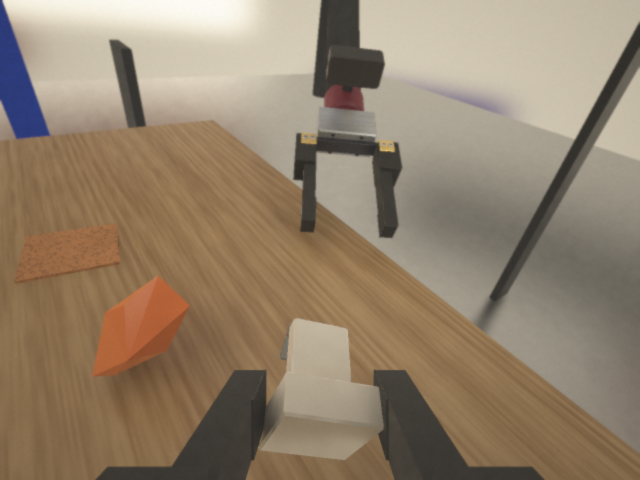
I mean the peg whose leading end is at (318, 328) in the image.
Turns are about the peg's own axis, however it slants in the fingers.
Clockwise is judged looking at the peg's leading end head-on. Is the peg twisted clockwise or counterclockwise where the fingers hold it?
counterclockwise
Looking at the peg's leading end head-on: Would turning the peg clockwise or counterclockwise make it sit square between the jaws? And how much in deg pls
20° clockwise
